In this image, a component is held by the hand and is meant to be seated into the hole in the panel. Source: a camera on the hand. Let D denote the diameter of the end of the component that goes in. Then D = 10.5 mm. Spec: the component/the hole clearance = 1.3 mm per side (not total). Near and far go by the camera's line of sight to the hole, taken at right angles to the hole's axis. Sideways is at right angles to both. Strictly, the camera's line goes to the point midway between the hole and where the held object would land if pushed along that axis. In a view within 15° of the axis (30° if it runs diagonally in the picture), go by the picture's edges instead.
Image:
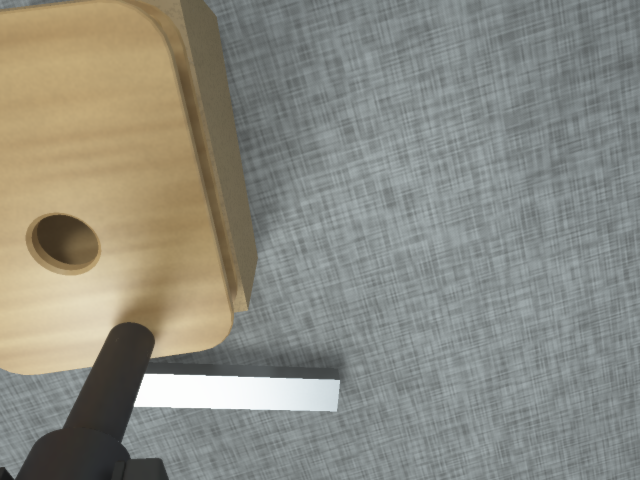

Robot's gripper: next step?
Shift the component 22.2 mm left and 14.8 mm to the near side. Then guide it straight in.
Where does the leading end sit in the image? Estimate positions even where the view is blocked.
x=131, y=340
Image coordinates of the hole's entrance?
x=63, y=245
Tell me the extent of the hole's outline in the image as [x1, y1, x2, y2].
[29, 216, 97, 272]
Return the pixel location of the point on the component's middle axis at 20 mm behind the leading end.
x=104, y=406
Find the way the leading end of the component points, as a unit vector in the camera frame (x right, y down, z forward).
[-0.09, -0.45, 0.89]
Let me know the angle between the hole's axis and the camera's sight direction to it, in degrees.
35
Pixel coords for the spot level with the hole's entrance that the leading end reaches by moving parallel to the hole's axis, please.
x=133, y=337
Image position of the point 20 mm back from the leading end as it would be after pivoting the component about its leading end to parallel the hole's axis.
x=104, y=406
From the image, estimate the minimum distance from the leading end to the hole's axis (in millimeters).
26.7
